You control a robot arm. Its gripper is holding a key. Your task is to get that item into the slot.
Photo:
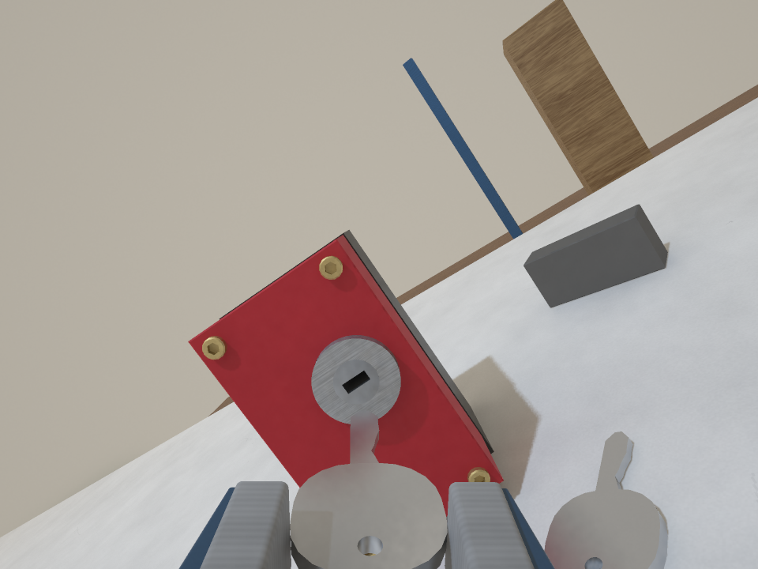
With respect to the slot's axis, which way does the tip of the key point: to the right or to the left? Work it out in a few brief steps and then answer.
Tip at [364, 414]
30 mm back along its center line: [367, 499]
If it were straight, that would be at [361, 483]
The difference has a component of 7.5 px to the right
At about 5.48 px/mm, that's 7.5 / 5.48 = 1.4 mm
Its tail end leans asin(1.4 / 30) = 3° that way, so its tip points to the left
Answer: Left

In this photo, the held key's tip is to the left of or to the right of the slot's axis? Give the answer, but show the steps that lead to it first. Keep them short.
Tip at [364, 414], slot at [356, 382]
Gap along the axis ≈ 13.2 mm
Pushed straight in, it lands at [364, 394]
Its miss has a component of 9.5 px to the right
Scale that way ≈ 3.68 px/mm
Offset = 9.5 / 3.68 = 2.6 mm
Answer: Right

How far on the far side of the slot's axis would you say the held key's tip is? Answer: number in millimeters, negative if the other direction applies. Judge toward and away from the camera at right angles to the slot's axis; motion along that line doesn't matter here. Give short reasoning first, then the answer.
Tip at [364, 414], slot at [356, 382]
Gap along the axis ≈ 13.2 mm
Pushed straight in, it lands at [364, 394]
Its miss has a component of 12.0 px further from the camera
Scale that way ≈ 3.53 px/mm
Offset = 12.0 / 3.53 = 3.4 mm
Answer: +3.4

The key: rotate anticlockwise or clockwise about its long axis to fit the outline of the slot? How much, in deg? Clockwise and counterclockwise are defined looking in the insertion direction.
Anticlockwise, 35°

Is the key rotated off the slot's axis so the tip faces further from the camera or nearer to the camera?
Nearer

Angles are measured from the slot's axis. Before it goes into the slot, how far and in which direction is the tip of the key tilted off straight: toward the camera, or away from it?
6° toward the camera

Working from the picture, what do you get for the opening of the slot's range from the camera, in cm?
13.1 cm

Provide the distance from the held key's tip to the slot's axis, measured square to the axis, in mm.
4.3 mm
